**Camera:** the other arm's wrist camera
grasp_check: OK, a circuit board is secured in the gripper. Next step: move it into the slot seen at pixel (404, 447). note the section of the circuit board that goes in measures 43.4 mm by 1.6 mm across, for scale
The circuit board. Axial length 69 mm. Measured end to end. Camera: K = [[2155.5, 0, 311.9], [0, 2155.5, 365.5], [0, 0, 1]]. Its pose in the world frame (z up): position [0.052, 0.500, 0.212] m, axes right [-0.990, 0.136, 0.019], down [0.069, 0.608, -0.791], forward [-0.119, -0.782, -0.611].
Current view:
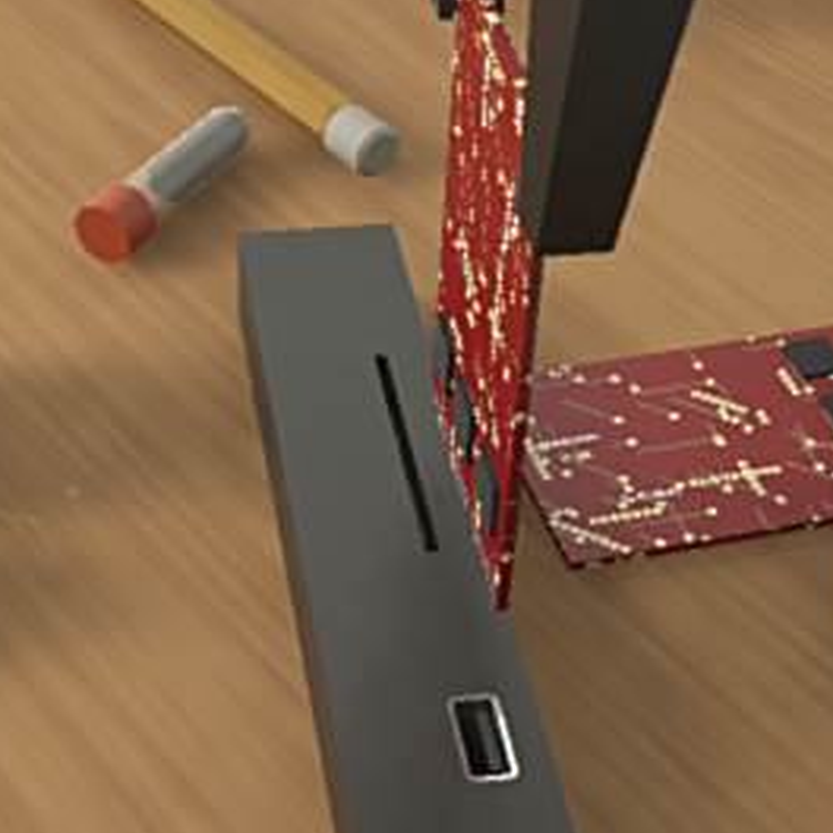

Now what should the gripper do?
Shift the circuit board 9 mm to the left and 18 mm further from the camera. Then slide it straight in.

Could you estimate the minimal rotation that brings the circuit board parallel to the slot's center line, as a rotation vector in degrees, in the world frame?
[0, 0, 0]

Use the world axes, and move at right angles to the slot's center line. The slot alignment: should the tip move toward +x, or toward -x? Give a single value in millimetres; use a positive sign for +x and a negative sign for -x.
5

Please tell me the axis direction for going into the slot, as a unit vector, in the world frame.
[0.00, 0.00, -1.00]

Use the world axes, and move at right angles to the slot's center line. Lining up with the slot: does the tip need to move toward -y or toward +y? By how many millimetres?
20 mm -y

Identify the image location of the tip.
(467, 498)

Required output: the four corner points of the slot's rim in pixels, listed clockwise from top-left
(373, 355), (386, 354), (439, 551), (425, 552)

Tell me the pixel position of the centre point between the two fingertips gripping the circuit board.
(508, 110)

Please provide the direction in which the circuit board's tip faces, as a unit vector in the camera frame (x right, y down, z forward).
[-0.02, 0.79, 0.61]

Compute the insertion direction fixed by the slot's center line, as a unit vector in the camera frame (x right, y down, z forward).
[-0.02, 0.79, 0.61]

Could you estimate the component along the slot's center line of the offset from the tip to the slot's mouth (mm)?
7

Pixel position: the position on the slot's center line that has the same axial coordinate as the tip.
(407, 409)

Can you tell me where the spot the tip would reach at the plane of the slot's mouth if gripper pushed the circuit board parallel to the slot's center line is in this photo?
(464, 537)
